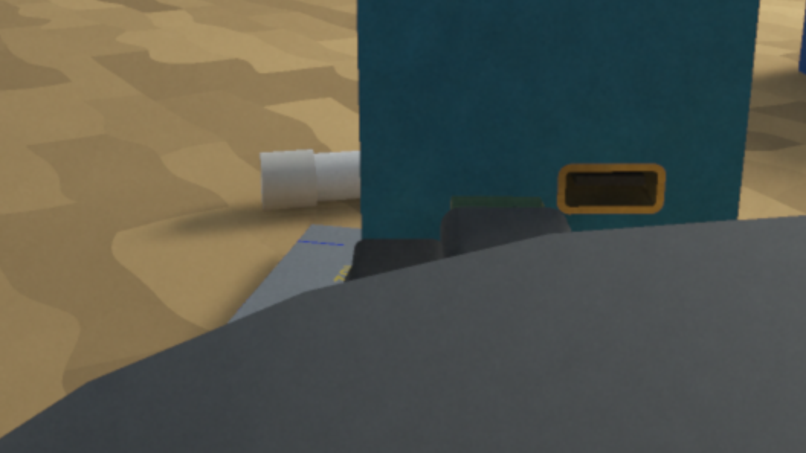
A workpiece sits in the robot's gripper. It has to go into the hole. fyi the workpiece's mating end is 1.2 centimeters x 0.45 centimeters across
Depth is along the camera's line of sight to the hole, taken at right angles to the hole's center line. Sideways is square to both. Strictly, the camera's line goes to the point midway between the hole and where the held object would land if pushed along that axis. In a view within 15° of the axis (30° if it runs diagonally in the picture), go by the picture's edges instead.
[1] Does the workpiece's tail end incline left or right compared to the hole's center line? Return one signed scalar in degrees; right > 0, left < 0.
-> 1
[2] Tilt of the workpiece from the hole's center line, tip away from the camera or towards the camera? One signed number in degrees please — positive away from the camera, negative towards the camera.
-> 3
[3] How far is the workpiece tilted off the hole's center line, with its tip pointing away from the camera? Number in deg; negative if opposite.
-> 3
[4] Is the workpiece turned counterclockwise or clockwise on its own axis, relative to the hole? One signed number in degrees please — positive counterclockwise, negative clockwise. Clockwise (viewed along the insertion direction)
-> 0
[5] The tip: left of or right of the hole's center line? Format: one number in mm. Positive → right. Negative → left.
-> -15.8
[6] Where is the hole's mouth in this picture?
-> [611, 189]
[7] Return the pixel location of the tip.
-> [495, 211]
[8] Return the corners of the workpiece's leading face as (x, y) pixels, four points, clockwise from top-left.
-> [450, 195], [540, 195], [539, 227], [450, 227]
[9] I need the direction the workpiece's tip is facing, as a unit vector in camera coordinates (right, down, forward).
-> [-0.01, -0.23, 0.97]
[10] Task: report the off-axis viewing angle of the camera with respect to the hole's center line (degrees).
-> 23°
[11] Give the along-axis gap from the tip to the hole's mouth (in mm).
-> 4.9 mm
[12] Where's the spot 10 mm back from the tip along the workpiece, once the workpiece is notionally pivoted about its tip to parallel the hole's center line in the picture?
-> [501, 242]
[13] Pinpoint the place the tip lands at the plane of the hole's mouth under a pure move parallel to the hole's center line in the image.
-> [492, 198]
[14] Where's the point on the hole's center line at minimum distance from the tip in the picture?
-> [618, 202]
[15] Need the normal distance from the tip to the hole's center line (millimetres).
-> 16.4 mm
